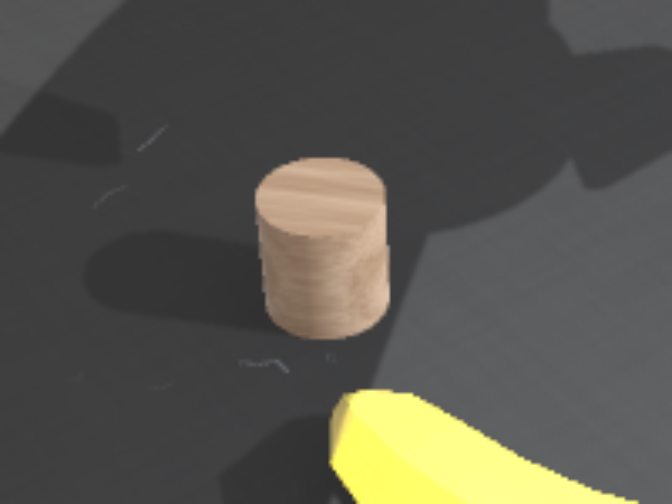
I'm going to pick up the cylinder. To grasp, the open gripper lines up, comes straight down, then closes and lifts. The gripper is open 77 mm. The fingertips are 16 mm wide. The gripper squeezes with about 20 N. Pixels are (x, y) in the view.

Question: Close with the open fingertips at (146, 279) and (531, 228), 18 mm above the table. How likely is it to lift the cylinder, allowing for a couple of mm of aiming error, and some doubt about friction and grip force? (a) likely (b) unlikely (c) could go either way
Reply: c
